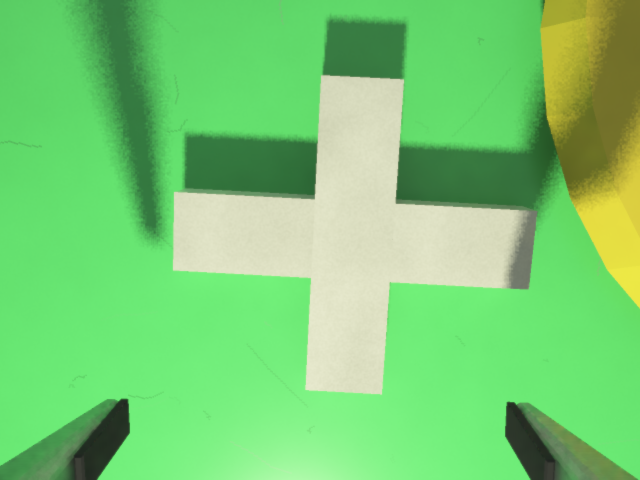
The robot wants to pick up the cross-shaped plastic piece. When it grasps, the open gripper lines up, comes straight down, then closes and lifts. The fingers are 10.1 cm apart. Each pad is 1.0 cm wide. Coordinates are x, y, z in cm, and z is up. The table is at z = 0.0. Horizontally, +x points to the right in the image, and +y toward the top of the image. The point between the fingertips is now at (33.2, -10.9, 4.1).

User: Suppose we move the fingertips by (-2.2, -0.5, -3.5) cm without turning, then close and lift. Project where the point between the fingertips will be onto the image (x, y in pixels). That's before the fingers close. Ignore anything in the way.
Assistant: (251, 385)

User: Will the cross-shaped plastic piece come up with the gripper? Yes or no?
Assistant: No

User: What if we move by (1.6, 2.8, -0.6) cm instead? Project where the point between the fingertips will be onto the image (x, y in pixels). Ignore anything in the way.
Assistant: (375, 311)
